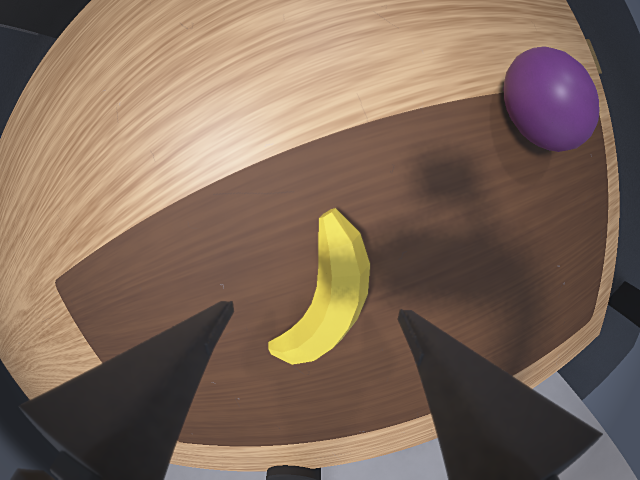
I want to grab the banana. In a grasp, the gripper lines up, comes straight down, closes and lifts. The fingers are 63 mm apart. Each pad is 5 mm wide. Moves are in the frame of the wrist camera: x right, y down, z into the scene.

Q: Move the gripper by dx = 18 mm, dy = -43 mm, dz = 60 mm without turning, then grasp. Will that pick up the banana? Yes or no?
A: No

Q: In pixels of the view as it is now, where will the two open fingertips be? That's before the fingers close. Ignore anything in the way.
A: [295, 210] and [398, 216]

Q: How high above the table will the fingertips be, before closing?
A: 14 mm

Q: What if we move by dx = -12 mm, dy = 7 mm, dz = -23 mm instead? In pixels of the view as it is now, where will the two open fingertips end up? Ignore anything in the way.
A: [180, 342] and [381, 359]
